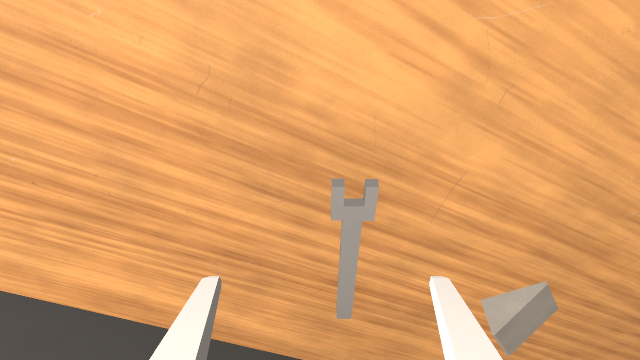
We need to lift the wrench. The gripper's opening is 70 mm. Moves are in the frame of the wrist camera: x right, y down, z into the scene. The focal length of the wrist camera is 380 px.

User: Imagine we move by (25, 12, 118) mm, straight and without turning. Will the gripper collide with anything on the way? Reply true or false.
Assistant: false

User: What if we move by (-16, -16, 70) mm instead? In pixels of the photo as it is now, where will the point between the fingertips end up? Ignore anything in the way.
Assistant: (292, 213)

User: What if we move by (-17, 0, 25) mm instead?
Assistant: (281, 263)

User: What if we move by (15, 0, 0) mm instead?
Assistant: (370, 279)

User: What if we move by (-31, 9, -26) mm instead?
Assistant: (210, 336)

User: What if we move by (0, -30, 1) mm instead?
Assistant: (325, 190)
